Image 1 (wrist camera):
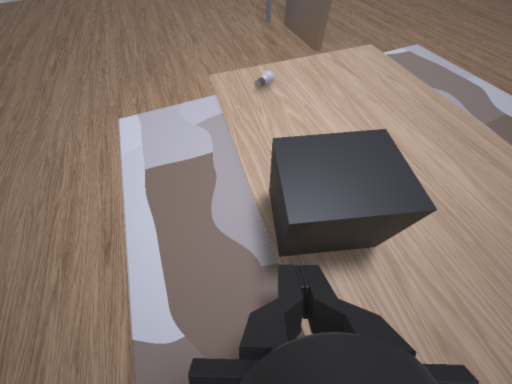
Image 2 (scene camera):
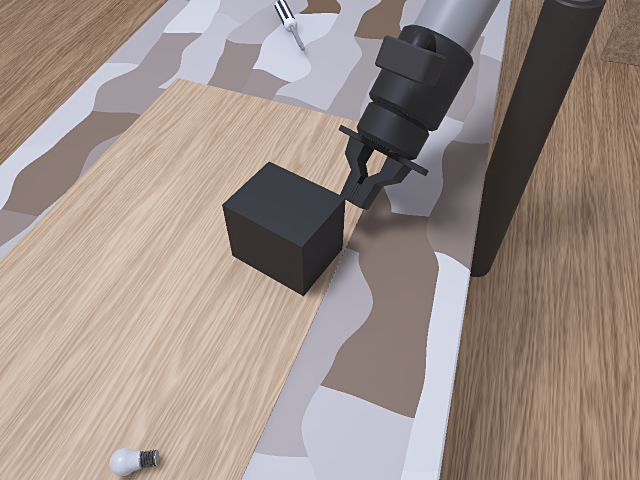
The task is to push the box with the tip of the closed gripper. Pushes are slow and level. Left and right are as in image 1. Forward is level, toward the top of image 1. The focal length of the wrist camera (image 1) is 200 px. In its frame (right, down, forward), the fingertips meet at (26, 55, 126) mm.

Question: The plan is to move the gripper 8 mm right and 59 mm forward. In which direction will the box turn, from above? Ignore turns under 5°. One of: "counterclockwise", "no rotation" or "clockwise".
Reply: clockwise
